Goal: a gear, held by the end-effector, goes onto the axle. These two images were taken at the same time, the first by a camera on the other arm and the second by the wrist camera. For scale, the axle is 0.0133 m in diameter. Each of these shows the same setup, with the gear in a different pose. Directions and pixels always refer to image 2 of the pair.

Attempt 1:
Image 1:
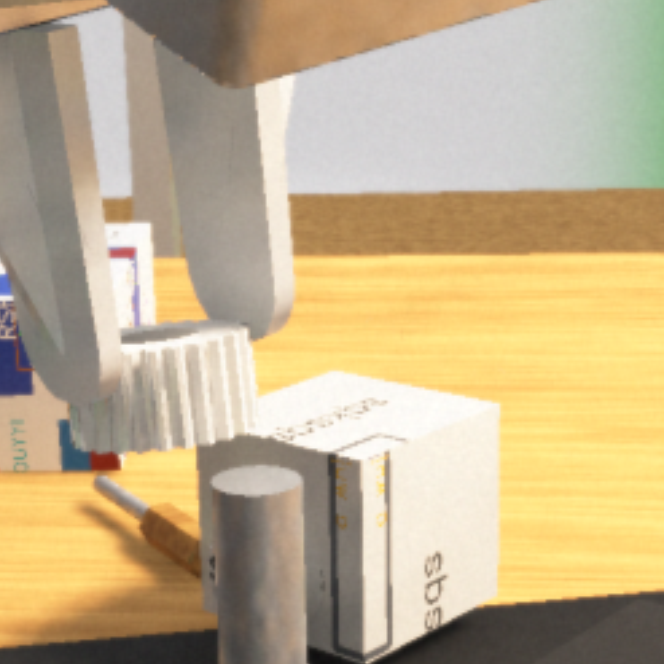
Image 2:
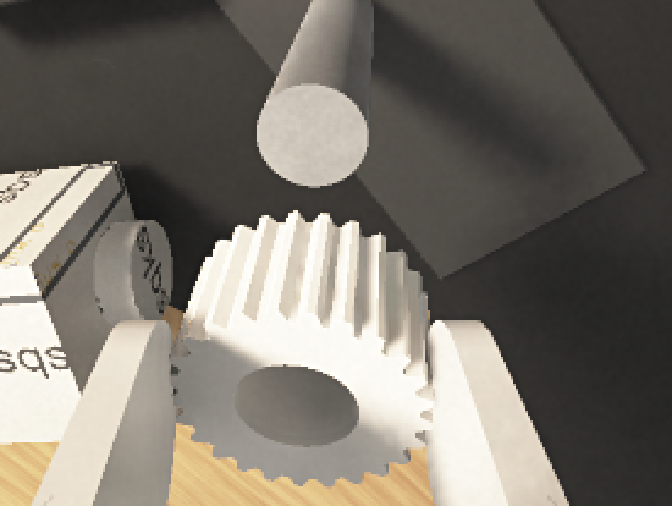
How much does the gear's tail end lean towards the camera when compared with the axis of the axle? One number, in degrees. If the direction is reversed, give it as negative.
-7
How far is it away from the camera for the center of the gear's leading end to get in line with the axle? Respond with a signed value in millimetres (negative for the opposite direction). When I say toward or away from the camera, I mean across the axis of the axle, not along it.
-22
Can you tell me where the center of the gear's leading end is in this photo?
(311, 302)
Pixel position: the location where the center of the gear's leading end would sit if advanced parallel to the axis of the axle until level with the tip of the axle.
(313, 291)

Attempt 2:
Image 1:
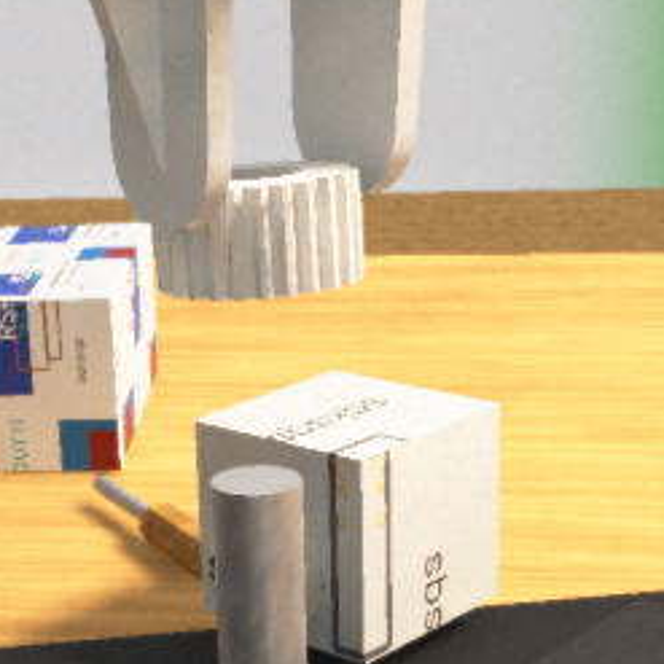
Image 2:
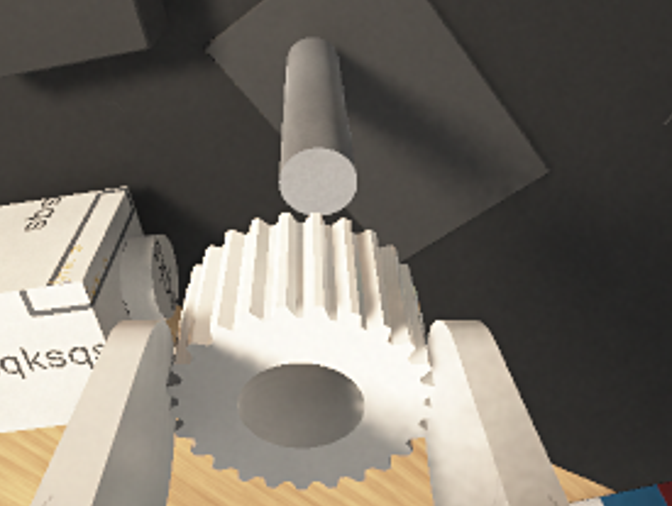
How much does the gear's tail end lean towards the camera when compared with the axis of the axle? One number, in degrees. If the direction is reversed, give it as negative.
-3
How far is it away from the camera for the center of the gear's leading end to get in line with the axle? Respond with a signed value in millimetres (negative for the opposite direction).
-1
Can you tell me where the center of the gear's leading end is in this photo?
(301, 304)
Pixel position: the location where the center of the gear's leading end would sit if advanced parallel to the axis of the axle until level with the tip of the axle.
(301, 188)

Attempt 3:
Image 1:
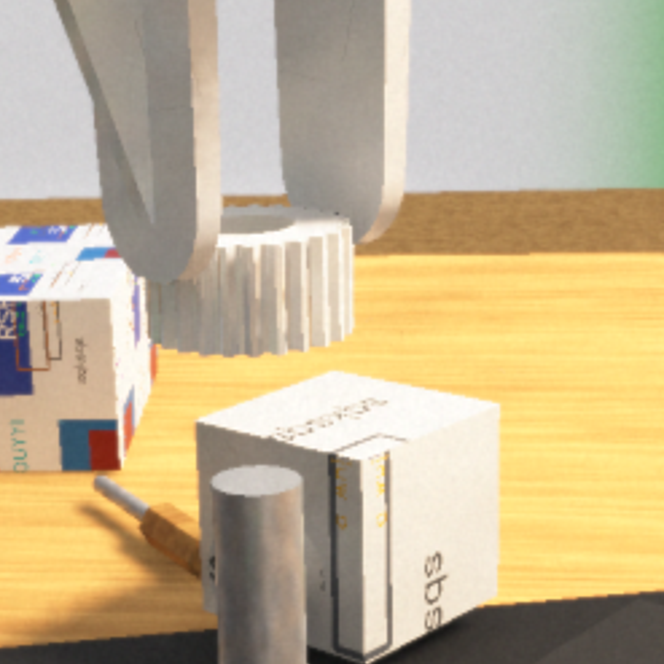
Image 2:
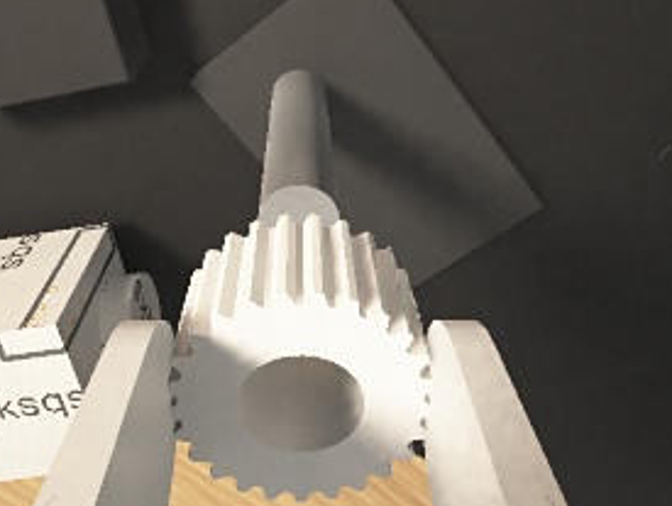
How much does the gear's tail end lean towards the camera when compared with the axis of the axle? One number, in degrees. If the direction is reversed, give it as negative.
0
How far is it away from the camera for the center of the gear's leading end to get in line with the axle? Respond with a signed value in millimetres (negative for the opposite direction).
0
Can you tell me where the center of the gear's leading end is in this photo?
(300, 312)
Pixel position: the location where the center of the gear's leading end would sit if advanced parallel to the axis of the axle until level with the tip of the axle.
(299, 221)

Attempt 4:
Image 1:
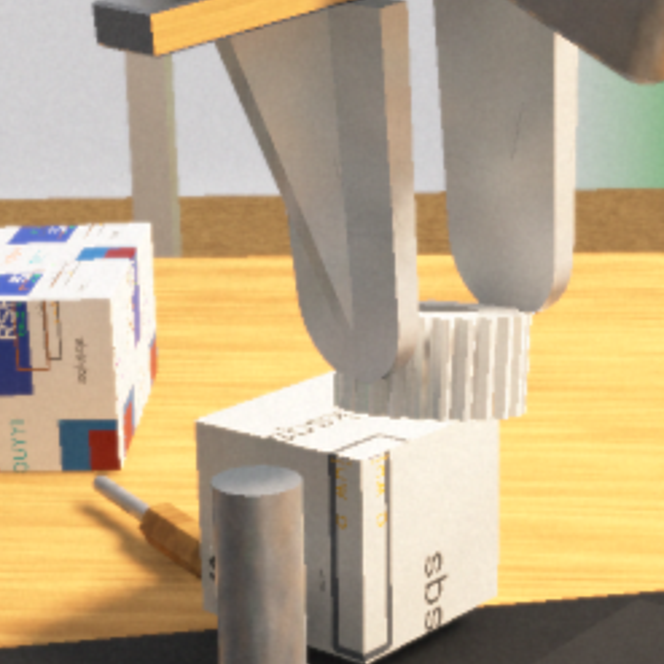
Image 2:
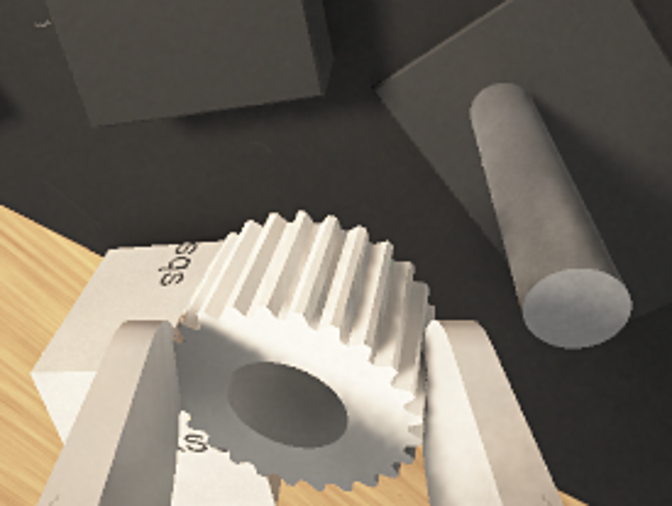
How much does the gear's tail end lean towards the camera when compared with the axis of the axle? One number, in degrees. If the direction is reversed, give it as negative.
-3
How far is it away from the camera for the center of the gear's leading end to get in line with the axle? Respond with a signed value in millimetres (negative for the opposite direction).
7
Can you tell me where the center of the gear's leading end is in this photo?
(318, 304)
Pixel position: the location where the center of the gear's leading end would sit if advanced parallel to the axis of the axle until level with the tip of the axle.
(322, 282)

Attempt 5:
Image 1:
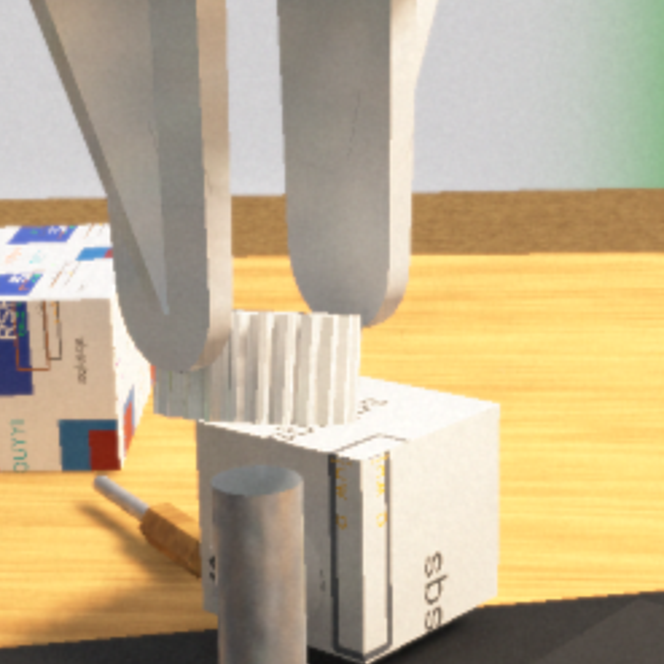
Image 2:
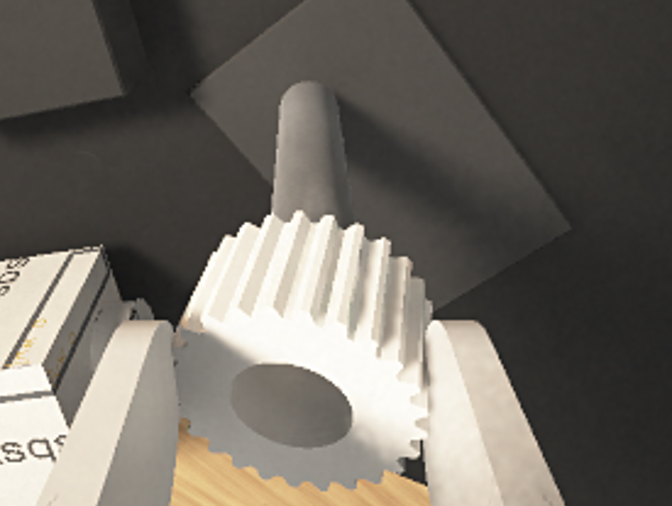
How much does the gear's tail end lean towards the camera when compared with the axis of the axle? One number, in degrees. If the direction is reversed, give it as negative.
-7
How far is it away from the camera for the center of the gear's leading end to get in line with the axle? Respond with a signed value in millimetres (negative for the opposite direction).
0
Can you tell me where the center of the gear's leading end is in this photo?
(315, 304)
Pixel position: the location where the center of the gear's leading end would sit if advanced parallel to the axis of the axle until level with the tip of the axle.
(314, 261)

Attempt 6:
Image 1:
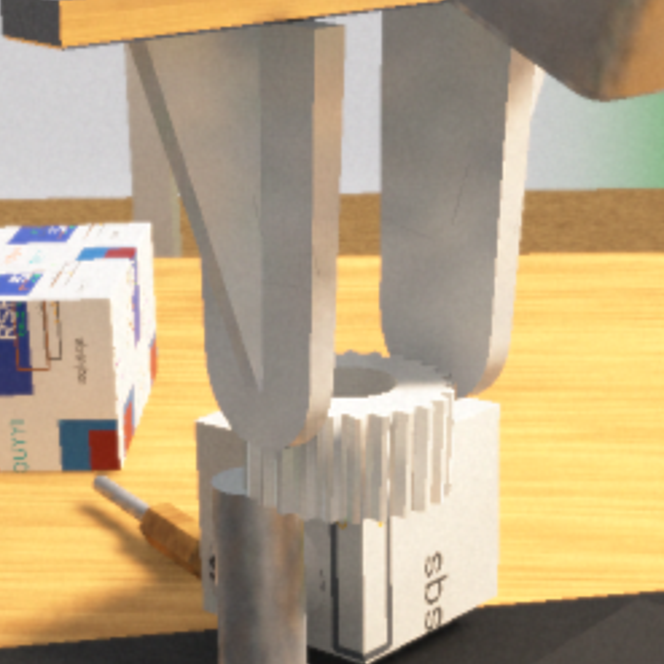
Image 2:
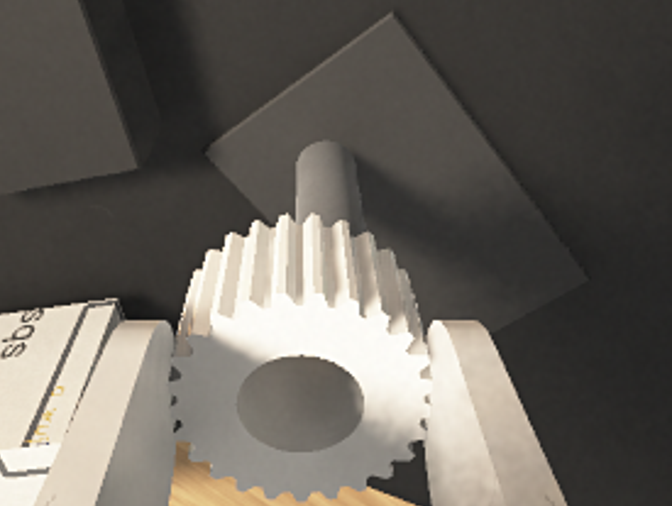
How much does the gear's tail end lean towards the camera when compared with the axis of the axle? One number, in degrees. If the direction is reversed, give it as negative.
3
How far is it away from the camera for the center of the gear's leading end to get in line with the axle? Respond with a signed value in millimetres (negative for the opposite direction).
14
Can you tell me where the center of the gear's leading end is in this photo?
(300, 312)
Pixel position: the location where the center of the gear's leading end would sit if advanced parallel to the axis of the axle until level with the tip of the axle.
(300, 305)
